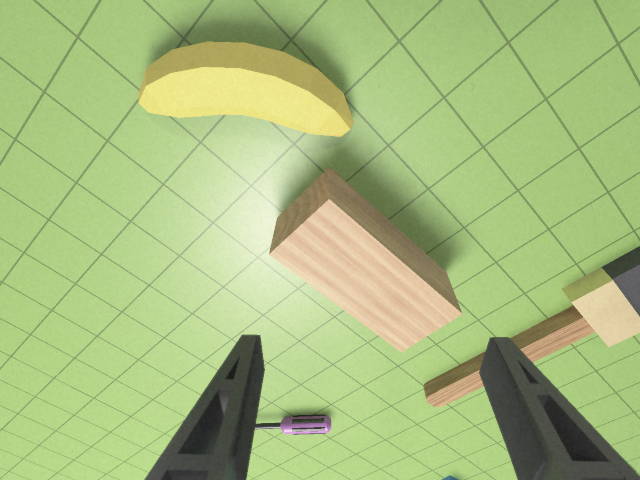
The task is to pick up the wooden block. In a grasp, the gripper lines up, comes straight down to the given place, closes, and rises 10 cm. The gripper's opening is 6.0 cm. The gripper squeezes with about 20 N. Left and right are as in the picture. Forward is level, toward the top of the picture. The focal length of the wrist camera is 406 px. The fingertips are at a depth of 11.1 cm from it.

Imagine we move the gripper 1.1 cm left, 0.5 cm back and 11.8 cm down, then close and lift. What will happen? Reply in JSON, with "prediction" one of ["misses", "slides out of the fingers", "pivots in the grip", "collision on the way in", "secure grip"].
{"prediction": "slides out of the fingers"}
